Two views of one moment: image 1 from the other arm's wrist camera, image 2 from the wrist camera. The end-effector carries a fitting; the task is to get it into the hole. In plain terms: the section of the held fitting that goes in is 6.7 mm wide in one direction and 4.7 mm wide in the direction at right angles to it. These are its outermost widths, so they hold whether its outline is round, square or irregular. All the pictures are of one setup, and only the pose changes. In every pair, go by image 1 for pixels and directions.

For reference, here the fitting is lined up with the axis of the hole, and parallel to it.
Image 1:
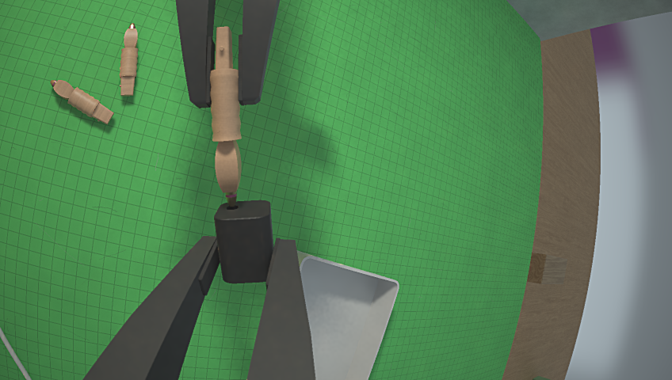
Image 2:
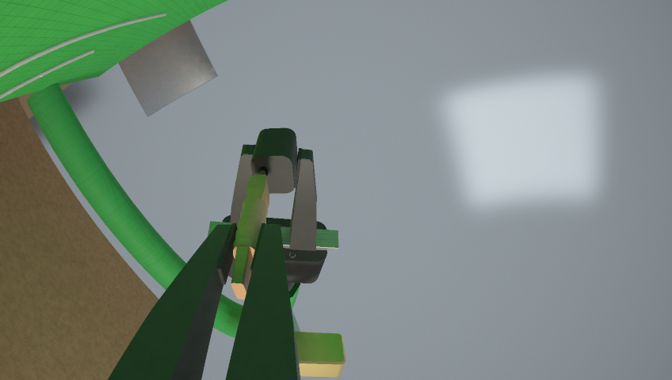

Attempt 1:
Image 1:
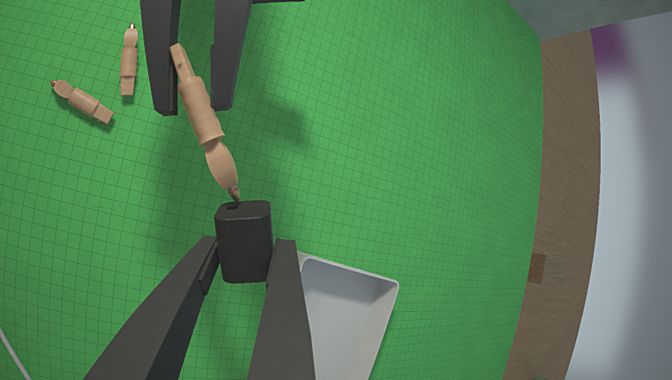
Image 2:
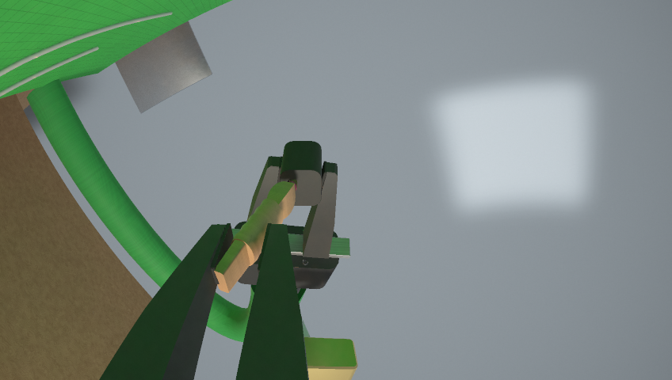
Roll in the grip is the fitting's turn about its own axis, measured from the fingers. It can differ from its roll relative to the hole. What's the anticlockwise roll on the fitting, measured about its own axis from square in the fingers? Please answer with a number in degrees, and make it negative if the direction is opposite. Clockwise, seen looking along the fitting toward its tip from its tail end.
-1
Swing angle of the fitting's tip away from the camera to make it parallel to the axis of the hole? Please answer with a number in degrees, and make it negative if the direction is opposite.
+9
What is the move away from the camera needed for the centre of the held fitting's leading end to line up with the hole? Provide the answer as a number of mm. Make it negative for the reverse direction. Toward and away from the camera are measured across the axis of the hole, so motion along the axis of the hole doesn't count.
-3
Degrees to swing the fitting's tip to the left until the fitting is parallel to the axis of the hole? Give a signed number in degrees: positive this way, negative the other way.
+19
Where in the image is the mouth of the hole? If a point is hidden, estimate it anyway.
(232, 207)
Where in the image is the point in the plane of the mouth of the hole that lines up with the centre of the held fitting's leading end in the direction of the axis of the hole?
(238, 204)
